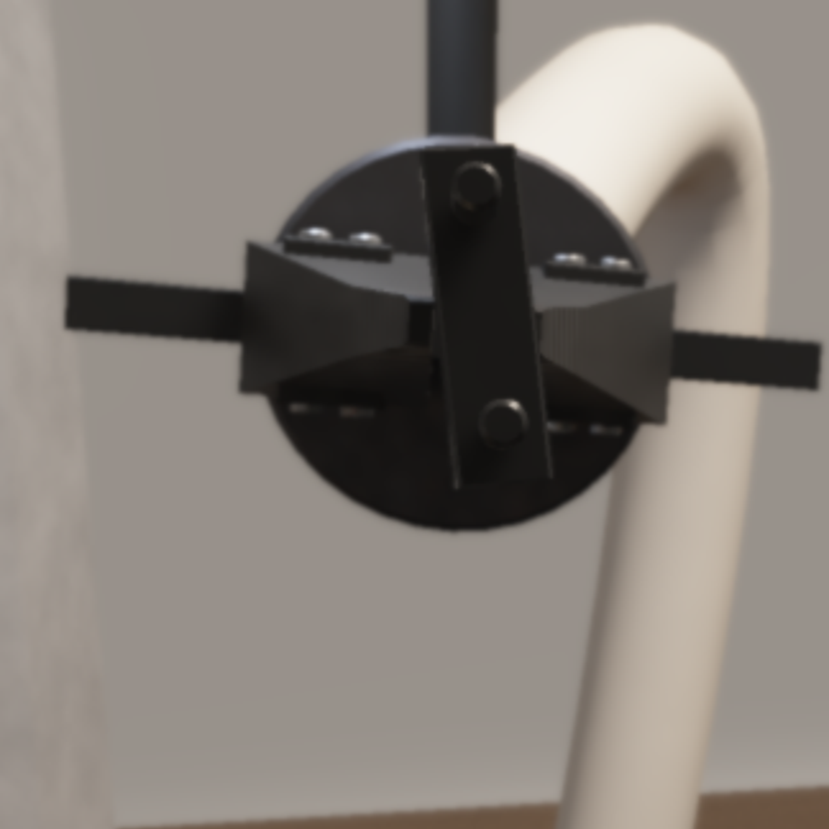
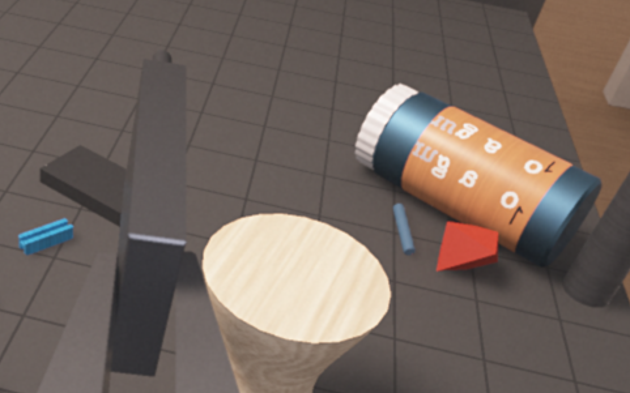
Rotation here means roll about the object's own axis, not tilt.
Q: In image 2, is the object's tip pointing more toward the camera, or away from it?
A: Away

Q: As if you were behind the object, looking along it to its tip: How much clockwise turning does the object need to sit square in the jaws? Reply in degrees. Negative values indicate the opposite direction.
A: -9.6
